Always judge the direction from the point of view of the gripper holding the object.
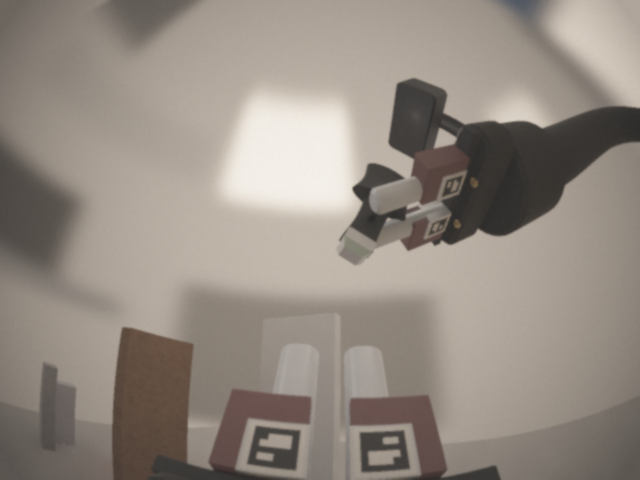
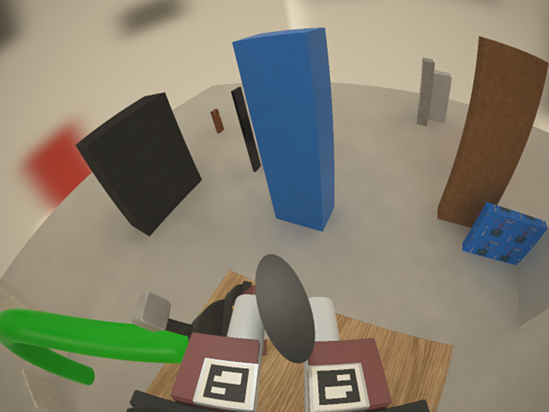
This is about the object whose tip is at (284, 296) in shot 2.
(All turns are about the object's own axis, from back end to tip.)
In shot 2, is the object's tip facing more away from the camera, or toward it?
Away

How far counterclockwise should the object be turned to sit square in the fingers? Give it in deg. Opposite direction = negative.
-19

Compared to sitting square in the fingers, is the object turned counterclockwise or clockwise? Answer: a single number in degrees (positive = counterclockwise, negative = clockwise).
19
